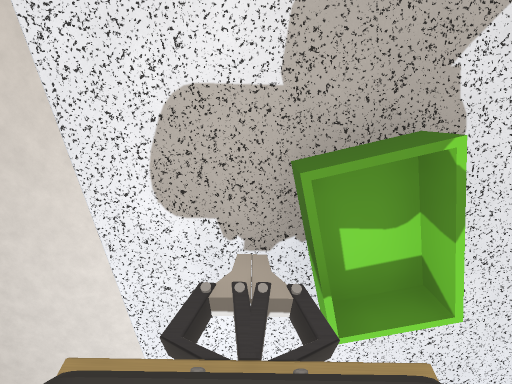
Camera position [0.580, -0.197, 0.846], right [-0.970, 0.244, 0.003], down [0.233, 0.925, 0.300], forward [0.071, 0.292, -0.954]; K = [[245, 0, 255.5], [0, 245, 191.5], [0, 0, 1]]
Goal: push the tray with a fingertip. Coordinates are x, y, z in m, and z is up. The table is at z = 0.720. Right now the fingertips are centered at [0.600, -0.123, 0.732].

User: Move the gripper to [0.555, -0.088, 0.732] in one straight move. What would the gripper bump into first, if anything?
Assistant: The tray
